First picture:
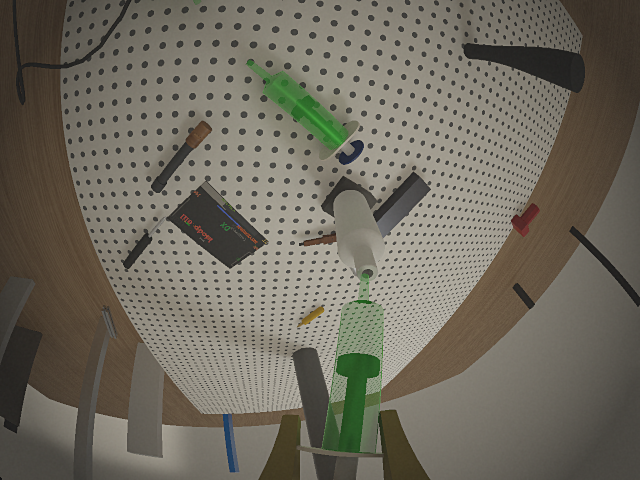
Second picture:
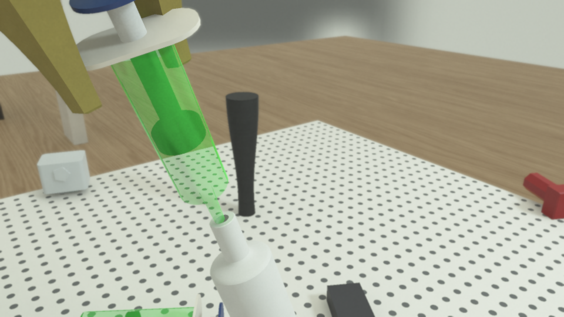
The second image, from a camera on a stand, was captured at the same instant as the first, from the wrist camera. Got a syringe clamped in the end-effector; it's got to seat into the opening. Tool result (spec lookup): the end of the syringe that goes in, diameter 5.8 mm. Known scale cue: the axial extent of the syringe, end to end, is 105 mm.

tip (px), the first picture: x=364, y=276
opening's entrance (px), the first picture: x=367, y=273
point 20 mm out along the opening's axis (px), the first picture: x=373, y=298
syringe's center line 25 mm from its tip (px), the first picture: x=362, y=315
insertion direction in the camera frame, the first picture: [0.00, -0.49, 0.87]
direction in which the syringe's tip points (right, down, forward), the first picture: [0.15, -0.68, 0.72]
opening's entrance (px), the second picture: x=222, y=219
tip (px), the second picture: x=219, y=219
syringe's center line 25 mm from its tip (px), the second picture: x=201, y=181
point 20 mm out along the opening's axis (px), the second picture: x=205, y=181
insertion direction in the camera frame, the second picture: [0.28, 0.85, 0.44]
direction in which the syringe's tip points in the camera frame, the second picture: [0.20, 0.72, 0.67]
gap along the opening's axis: 1.0 mm
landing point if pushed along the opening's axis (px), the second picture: x=220, y=221
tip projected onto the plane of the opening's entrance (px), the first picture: x=364, y=275

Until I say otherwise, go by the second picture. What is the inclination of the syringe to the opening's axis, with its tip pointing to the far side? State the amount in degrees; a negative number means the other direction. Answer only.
16

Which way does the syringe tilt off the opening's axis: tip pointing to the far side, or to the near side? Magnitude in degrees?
16° to the far side

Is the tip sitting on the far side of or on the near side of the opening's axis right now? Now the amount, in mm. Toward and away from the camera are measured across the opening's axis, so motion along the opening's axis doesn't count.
1.6 mm to the near side

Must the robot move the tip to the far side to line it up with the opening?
yes
